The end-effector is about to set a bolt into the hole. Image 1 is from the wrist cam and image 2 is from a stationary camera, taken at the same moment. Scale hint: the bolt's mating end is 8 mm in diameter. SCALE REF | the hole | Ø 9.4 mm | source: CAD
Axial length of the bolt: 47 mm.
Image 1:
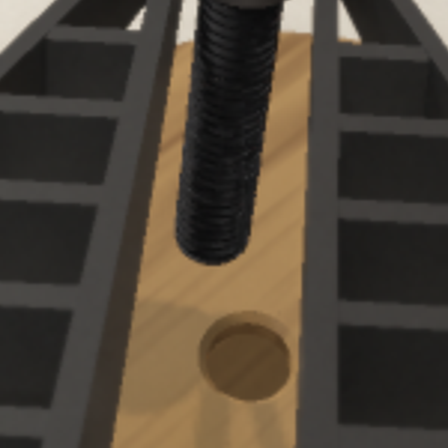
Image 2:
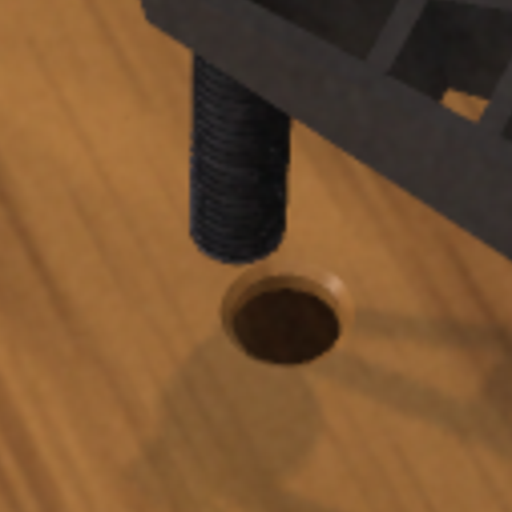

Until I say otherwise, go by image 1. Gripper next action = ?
Shift the bolt 0.58 cm to the right and 0.21 cm toward the viewer. Then push it straight in.
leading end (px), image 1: (211, 235)
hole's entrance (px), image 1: (249, 356)
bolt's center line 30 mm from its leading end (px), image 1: (237, 33)
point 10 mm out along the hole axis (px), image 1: (258, 301)
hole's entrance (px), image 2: (287, 312)
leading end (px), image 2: (237, 228)
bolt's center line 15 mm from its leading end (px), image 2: (241, 111)
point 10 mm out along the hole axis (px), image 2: (291, 241)
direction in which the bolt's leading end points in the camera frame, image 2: [-0.07, 0.65, 0.76]
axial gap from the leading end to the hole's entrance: 1.72 cm
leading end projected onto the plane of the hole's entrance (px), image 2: (232, 352)
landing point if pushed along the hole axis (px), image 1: (199, 332)

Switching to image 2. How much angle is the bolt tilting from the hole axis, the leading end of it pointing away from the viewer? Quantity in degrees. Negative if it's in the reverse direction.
0
